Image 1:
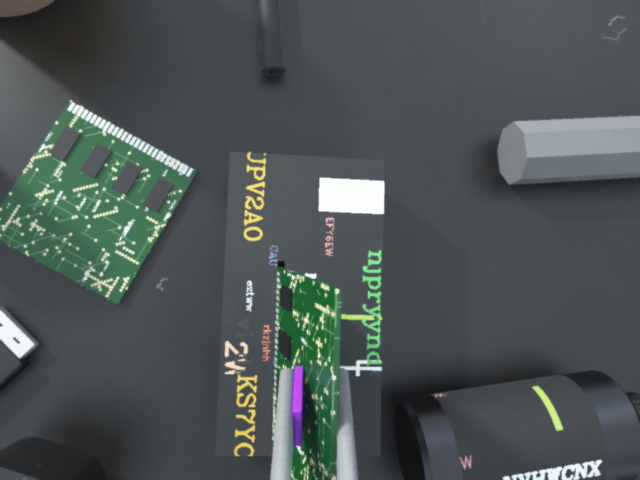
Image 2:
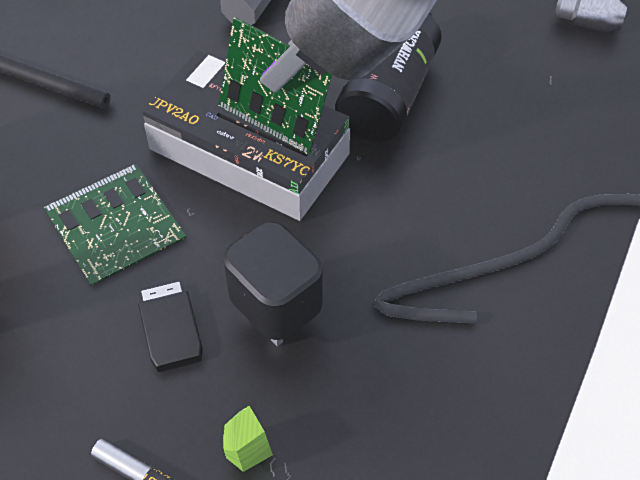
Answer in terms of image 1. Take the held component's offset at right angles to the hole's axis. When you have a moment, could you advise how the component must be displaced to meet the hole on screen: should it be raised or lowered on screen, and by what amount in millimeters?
Raised, 2 mm
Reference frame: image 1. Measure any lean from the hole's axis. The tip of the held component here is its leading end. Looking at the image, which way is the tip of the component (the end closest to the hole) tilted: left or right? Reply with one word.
left
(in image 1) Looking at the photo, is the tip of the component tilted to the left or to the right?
To the left.
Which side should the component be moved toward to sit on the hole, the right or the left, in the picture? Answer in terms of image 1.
right
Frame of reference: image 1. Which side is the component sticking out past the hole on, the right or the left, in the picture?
left
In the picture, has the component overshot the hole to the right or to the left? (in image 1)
It has overshot to the left.
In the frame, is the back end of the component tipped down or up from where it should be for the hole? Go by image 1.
down
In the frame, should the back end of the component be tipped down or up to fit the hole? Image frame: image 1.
up
